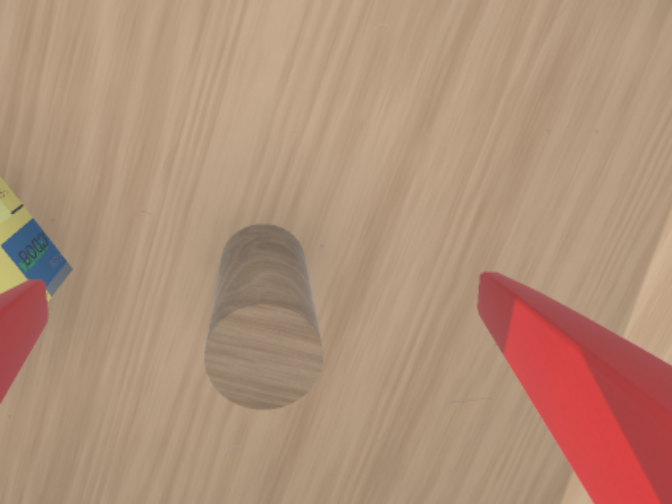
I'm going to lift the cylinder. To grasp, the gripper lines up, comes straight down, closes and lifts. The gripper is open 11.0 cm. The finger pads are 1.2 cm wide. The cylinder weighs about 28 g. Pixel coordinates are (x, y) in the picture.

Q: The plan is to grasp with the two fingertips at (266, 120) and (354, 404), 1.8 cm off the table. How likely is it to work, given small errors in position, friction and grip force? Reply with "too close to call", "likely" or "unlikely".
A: too close to call
